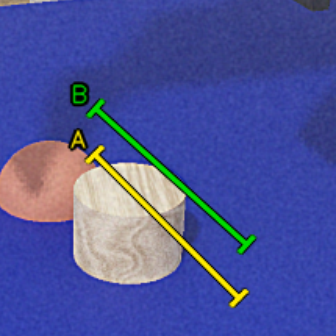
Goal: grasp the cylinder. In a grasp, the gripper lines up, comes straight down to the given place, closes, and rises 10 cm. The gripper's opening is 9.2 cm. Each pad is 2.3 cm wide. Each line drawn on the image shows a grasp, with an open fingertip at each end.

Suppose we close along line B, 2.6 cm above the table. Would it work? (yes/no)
no
